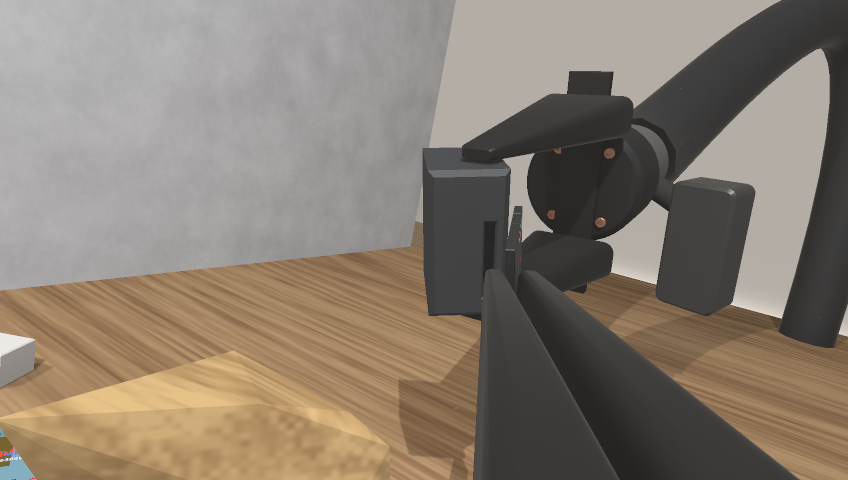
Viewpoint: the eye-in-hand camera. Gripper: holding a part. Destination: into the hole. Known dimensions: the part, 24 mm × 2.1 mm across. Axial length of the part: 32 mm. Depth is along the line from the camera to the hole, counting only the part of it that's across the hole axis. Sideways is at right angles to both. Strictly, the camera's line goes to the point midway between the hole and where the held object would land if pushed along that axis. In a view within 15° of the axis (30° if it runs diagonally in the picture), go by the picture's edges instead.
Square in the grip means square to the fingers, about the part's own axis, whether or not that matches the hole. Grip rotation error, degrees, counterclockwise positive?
+5°

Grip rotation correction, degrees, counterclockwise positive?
-5°

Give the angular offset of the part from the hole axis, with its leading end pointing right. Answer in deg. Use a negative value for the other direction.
14

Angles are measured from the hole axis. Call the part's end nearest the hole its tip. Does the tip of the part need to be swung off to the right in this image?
No.

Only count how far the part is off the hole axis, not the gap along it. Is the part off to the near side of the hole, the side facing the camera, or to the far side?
near

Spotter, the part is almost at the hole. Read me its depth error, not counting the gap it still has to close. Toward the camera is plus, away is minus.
+7 mm

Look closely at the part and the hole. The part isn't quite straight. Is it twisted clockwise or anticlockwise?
anticlockwise

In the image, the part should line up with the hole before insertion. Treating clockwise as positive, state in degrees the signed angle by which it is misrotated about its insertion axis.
-2°

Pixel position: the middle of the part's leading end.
(517, 246)

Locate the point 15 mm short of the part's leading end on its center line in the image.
(514, 268)

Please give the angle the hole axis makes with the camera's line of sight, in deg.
25

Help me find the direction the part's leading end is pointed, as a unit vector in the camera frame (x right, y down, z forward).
[0.24, -0.35, 0.91]

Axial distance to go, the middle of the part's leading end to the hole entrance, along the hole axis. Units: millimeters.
15 mm

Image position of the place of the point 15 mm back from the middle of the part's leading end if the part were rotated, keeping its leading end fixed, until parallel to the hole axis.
(530, 268)

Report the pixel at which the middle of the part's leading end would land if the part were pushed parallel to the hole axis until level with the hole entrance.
(507, 228)
